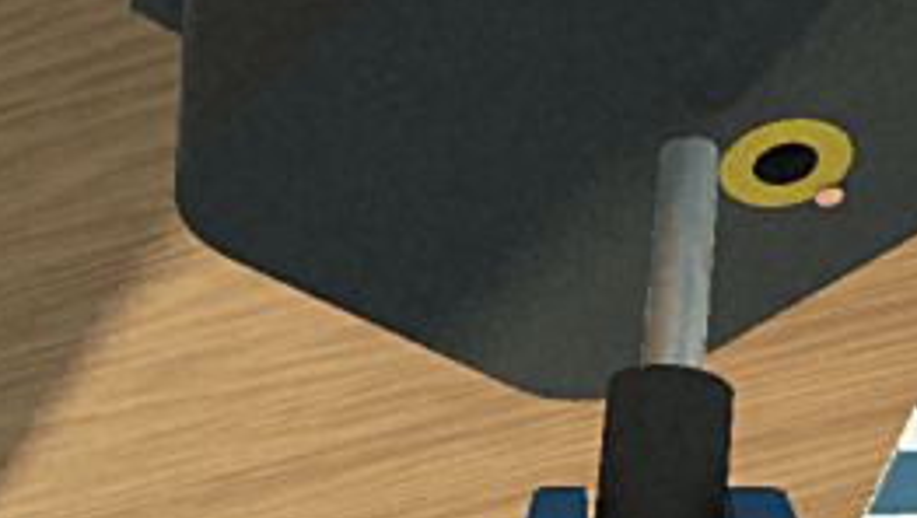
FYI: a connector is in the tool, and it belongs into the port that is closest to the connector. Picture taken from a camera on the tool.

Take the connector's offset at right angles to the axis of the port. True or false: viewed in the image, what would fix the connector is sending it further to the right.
True
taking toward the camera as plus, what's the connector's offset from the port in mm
+6.8 mm
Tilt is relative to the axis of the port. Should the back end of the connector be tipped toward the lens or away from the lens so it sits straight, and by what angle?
Toward the lens, 7°
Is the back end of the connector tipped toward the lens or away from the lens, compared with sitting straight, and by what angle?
Away from the lens, 7°
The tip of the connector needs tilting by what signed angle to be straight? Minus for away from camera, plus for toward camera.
-7°
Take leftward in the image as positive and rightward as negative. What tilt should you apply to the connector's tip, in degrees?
13°
